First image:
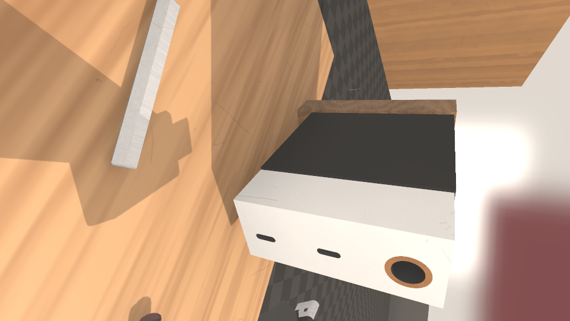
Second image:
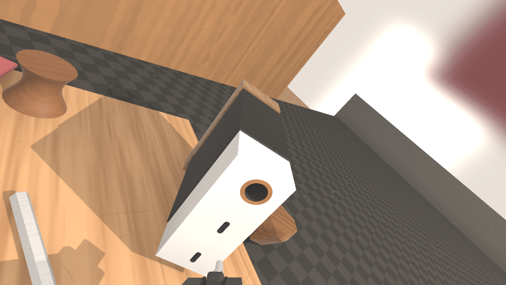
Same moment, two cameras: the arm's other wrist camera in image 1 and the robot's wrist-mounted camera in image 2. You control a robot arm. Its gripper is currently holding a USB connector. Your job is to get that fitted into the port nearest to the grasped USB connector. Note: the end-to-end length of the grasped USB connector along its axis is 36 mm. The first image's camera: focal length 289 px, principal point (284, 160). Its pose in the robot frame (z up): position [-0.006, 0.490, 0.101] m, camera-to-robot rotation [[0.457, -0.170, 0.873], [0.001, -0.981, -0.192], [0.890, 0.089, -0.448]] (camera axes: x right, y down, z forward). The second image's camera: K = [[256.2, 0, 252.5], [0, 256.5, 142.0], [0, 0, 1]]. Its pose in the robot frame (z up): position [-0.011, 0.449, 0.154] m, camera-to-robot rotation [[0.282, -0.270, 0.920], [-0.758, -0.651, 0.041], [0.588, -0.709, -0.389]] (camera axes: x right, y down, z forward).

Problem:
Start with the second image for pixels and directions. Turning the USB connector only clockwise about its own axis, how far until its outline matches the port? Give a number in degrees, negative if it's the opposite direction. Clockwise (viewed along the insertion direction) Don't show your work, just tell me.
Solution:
36

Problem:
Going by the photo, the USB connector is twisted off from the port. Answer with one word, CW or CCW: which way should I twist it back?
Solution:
CW

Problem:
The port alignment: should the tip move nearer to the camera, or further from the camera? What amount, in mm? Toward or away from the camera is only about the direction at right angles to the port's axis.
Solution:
0 mm
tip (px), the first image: (308, 304)
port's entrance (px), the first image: (328, 253)
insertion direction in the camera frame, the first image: [0.43, -0.51, 0.75]
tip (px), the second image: (220, 266)
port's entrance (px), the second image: (223, 227)
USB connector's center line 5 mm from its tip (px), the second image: (217, 278)
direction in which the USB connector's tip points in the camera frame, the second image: [0.05, -0.45, 0.89]
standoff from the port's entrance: 19 mm
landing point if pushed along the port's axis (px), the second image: (224, 228)
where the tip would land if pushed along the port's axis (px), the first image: (329, 254)
